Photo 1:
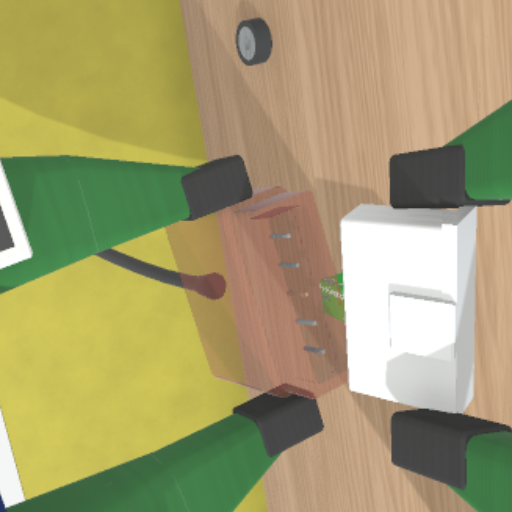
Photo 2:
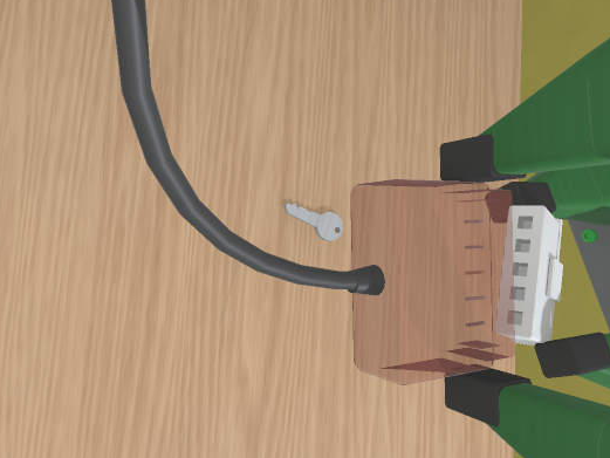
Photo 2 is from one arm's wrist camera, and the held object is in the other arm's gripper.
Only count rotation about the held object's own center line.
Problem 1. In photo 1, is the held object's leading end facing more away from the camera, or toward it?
away

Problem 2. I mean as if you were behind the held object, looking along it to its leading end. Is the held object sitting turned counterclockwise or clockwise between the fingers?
counterclockwise

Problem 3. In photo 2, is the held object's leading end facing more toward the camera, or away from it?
toward

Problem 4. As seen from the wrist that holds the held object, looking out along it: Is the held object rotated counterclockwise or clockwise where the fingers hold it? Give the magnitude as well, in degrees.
counterclockwise, 21 degrees

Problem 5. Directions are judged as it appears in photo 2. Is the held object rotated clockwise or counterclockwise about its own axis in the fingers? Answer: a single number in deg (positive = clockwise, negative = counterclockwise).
21

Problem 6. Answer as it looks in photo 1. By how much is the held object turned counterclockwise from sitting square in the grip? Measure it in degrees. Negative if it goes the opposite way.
21
